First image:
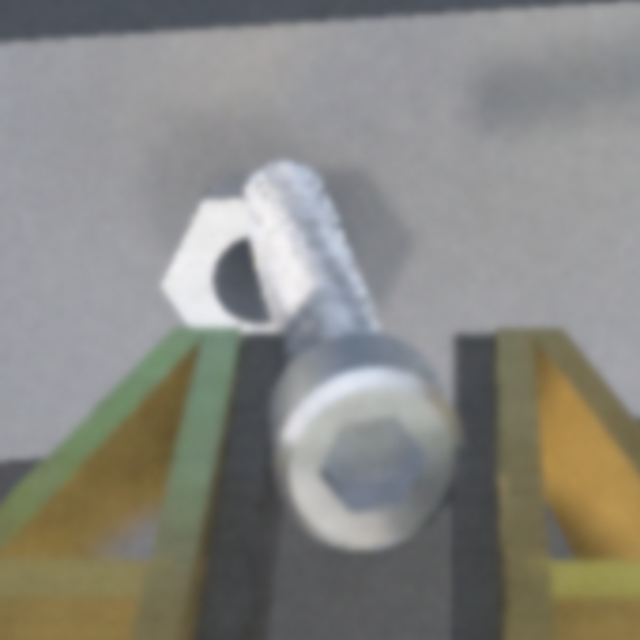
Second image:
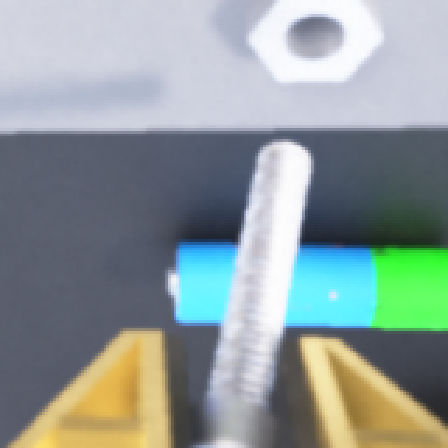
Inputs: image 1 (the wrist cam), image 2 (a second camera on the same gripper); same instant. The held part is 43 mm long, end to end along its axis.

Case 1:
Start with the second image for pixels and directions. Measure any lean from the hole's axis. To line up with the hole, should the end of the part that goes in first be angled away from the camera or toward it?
toward
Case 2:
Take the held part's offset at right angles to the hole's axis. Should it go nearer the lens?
Yes
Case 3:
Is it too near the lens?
No
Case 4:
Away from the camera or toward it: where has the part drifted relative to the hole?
Away from it
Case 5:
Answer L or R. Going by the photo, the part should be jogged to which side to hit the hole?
R
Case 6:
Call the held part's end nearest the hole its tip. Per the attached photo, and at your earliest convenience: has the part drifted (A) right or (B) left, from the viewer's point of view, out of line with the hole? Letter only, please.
B
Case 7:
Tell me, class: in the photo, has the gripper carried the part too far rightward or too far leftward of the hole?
It has carried it too far leftward.
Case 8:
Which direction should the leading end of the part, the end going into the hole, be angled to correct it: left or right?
left
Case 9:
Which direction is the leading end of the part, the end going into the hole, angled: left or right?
right
